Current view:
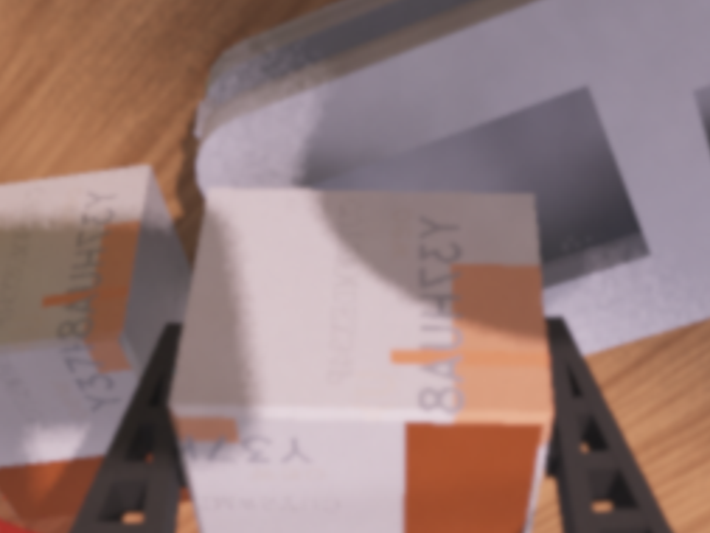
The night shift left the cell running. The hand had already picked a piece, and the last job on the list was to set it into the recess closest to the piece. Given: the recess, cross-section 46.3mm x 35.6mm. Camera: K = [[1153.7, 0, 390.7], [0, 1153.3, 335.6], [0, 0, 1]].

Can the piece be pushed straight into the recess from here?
Not yet. Tilt the piece's rear end 3° right, pivoting on its leading end. Twist it 24° counterclockwise, as seen from its rear end. Shift the piece 15.5 mm right and 2.8 mm away from the camera. Then slide it straight in.
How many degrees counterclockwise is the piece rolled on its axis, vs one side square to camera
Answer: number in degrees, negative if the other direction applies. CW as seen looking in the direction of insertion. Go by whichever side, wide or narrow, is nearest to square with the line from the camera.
2
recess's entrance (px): (474, 226)
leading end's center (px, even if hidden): (372, 270)
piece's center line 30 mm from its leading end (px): (365, 440)
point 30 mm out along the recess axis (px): (492, 377)
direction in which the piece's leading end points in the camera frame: [0.02, -0.76, 0.65]
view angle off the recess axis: 43°
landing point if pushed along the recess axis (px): (371, 220)
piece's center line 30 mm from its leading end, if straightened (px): (378, 437)
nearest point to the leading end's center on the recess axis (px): (480, 276)
